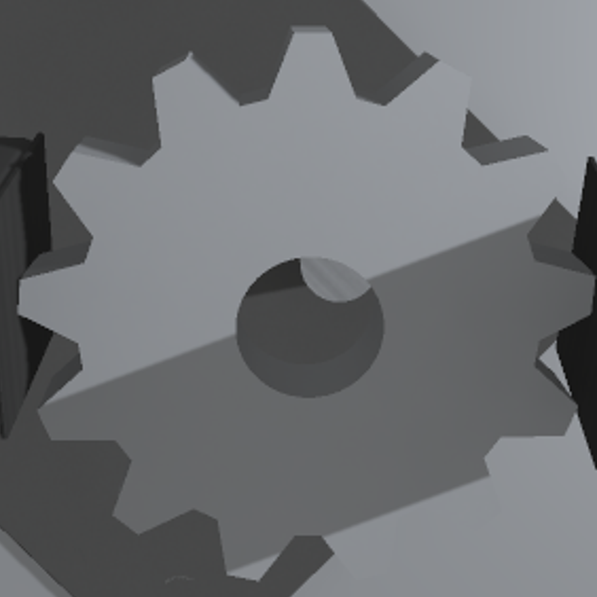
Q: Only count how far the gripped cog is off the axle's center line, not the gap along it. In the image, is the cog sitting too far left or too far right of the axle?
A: Left

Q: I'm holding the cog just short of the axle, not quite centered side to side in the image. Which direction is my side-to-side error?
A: Leftward.

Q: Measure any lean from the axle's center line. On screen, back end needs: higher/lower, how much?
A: Higher, 11.1°
